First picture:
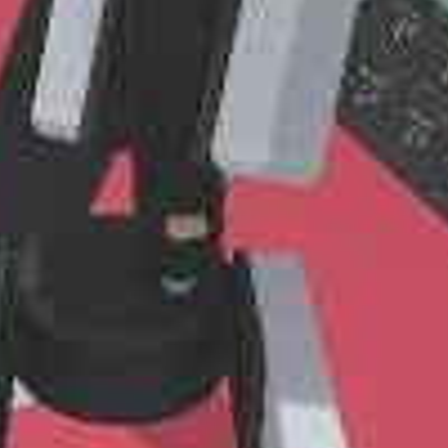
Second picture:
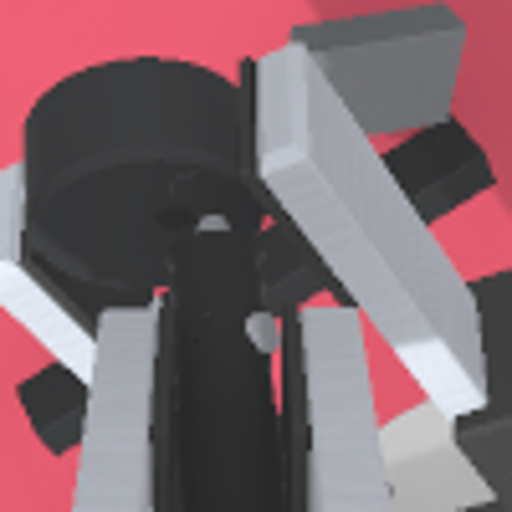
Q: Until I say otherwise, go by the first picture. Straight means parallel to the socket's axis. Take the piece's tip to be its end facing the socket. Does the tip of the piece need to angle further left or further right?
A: Further left
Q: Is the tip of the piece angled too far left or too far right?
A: Too far right
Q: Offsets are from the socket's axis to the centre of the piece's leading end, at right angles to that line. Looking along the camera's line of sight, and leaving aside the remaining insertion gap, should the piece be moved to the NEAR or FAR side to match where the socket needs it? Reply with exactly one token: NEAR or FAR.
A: FAR
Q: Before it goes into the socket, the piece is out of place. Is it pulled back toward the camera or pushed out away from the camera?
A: Pulled back
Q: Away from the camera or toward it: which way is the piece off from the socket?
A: toward
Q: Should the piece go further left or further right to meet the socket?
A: left
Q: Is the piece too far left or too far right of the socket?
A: right
